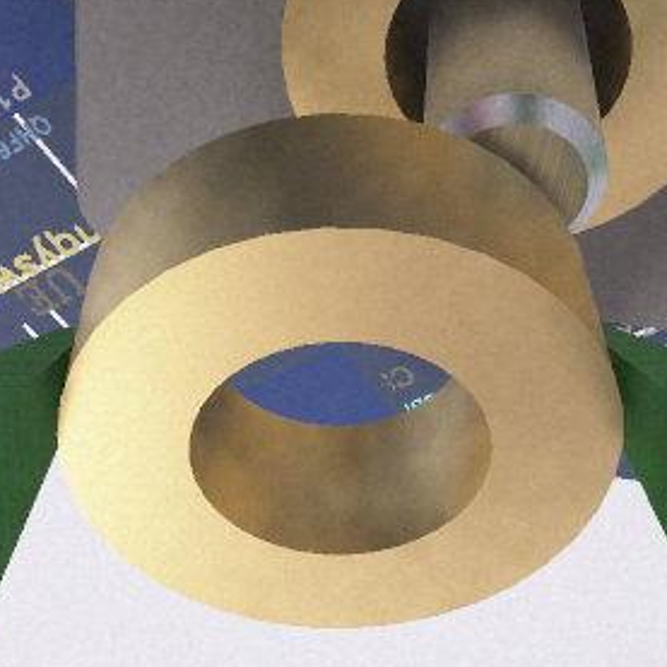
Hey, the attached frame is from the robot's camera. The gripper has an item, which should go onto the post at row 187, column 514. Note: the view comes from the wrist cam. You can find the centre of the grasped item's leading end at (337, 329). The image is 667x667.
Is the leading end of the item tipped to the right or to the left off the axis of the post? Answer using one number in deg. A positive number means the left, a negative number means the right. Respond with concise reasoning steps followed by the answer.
Leading end at (337, 329)
10 mm back along its center line: (339, 396)
If it were straight, that would be at (329, 393)
The difference has a component of 9.6 px to the right
At about 10.31 px/mm, that's 9.6 / 10.31 = 0.9 mm
Its tail end leans asin(0.9 / 10) = 5° that way, so its leading end points to the left
Answer: 5
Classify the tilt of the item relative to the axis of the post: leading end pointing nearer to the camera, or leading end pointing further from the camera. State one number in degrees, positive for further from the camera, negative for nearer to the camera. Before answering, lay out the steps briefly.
If it were straight, the item would be seen about 39° from end-on
It's seen about 40° from end-on
Its tail end leans 40 - 39 = 1° further from the camera, so its leading end points nearer to the camera
Answer: -1
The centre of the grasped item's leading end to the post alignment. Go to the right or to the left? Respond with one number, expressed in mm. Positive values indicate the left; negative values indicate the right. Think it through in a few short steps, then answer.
Leading end at (337, 329), post at (514, 187)
Gap along the axis ≈ 2.6 mm
Pushed straight on, it lands at (340, 313)
Its miss has a component of 167.8 px to the left
Scale that way ≈ 10.0 px/mm
Offset = 167.8 / 10.0 = 16.8 mm
Answer: -16.8
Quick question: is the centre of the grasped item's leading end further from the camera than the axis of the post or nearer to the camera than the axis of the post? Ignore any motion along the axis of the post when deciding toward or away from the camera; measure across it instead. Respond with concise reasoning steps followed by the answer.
Leading end at (337, 329), post at (514, 187)
Gap along the axis ≈ 2.6 mm
Pushed straight on, it lands at (340, 313)
Its miss has a component of 133.9 px further from the camera
Scale that way ≈ 8.16 px/mm
Offset = 133.9 / 8.16 = 16.4 mm
Answer: further
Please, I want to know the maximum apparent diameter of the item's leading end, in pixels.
500 px
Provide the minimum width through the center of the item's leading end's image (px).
386 px
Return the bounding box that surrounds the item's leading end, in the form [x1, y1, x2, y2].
[89, 111, 587, 498]
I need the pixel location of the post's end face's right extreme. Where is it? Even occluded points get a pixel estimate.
(588, 190)
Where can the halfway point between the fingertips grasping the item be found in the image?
(337, 342)
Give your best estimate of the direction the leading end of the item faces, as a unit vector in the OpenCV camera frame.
[0.00, -0.62, 0.78]
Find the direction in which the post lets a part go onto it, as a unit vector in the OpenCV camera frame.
[0.09, -0.60, 0.79]
